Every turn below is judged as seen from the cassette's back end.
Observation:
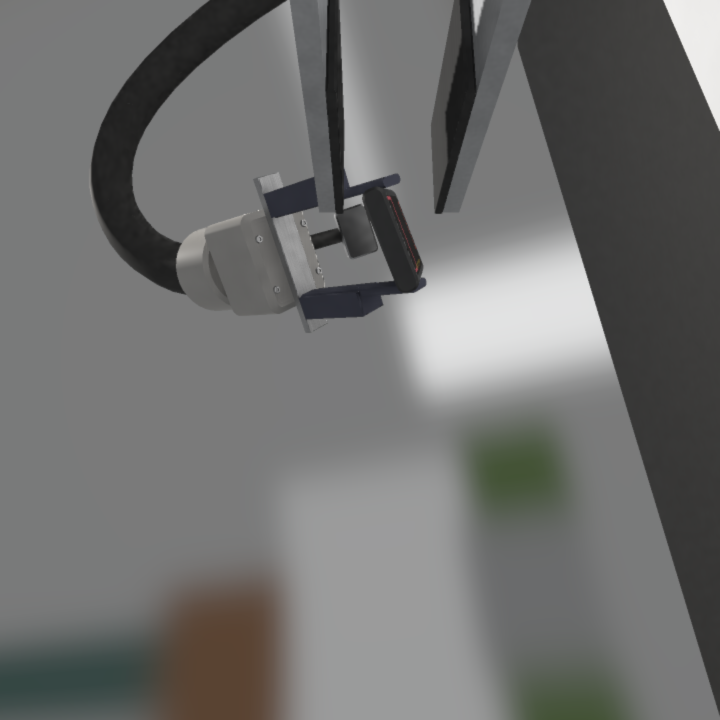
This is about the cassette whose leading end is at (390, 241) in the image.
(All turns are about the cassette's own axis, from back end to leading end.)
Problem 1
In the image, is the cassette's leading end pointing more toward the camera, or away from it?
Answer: Toward
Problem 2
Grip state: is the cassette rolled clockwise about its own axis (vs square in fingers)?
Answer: Yes
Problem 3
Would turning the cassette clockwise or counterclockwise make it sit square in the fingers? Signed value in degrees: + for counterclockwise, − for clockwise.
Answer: 7.1
